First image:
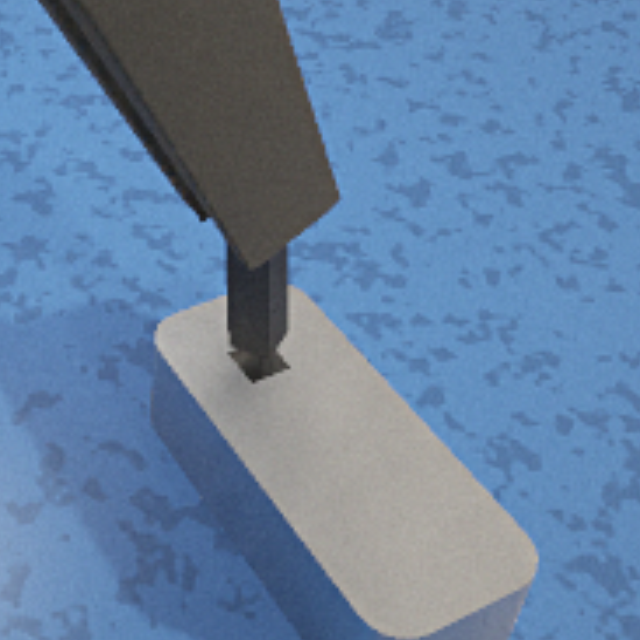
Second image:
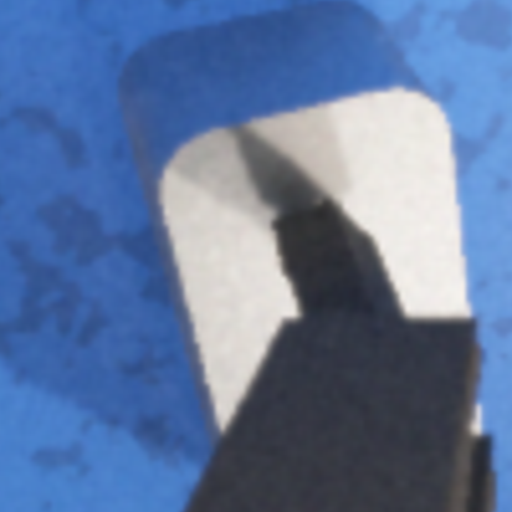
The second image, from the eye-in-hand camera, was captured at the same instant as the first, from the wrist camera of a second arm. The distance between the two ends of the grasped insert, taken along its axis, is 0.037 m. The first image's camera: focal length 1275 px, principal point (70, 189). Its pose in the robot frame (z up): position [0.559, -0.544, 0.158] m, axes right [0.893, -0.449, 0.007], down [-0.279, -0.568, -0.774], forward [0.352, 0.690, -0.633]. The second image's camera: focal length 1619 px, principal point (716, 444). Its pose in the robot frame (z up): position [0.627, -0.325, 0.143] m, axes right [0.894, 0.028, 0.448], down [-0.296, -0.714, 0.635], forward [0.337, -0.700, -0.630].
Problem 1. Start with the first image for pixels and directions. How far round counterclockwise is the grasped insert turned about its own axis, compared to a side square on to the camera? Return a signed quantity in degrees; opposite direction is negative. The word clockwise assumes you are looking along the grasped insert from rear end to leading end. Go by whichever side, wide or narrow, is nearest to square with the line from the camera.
-26

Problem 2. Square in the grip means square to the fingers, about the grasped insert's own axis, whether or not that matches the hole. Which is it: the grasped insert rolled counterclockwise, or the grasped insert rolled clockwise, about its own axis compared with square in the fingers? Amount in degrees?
31 degrees counterclockwise

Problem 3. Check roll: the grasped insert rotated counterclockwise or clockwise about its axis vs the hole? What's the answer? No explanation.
Counterclockwise

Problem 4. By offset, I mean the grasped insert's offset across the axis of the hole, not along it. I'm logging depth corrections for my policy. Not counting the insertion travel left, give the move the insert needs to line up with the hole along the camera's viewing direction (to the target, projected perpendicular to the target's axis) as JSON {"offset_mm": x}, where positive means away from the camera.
{"offset_mm": -2}

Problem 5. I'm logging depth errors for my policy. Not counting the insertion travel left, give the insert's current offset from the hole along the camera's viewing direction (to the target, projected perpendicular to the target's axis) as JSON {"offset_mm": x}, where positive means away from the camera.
{"offset_mm": 2}
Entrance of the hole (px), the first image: (258, 360)
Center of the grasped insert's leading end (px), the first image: (258, 339)
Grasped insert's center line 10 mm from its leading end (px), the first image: (258, 295)
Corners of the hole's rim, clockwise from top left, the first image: (227, 352), (265, 337), (291, 368), (252, 383)
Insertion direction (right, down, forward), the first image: [-0.01, 0.77, 0.63]
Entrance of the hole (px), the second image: (311, 239)
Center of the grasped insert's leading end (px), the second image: (324, 238)
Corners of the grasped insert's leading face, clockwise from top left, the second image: (273, 238), (328, 193), (374, 237), (320, 280)
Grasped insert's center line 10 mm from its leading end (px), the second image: (344, 290)
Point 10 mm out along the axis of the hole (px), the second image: (340, 295)
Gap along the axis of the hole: 3 mm
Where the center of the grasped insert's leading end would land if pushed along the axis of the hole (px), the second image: (317, 223)
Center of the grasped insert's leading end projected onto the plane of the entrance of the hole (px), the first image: (257, 351)

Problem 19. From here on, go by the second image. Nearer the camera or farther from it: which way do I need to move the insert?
Farther from it.
